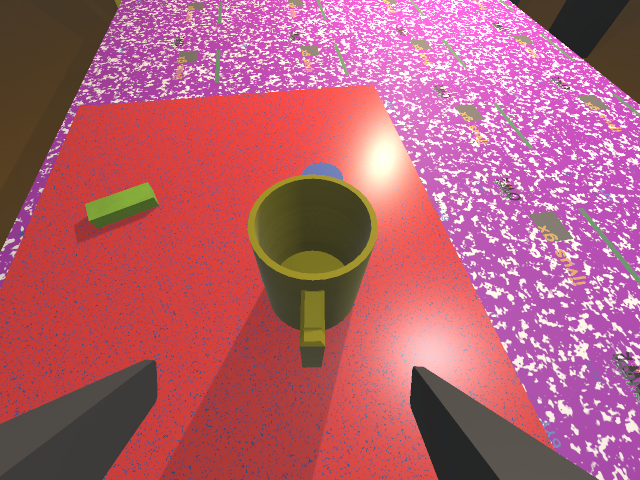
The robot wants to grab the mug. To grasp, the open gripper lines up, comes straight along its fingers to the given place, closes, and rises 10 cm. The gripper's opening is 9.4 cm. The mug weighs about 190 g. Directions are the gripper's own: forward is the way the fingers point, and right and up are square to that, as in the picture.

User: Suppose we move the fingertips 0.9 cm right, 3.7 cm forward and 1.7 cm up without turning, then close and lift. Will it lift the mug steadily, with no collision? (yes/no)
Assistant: no

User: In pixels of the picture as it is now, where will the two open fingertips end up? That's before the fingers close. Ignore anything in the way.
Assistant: (215, 301) and (408, 306)

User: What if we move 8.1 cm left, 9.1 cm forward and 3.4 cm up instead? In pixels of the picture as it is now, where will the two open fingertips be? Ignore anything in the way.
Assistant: (105, 245) and (248, 249)

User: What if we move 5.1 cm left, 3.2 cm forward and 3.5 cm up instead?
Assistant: (81, 264) and (285, 270)

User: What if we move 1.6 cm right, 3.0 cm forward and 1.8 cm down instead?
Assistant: (226, 377) and (422, 381)
